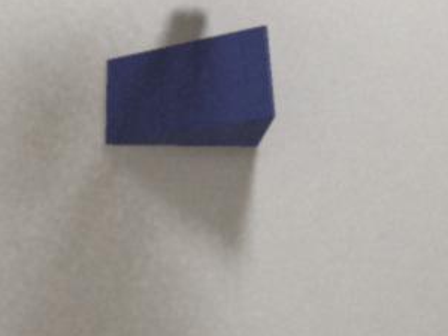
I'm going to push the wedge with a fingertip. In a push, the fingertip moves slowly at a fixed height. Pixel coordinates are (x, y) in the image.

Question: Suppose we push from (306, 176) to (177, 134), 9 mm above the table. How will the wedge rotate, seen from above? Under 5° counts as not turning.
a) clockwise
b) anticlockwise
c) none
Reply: a
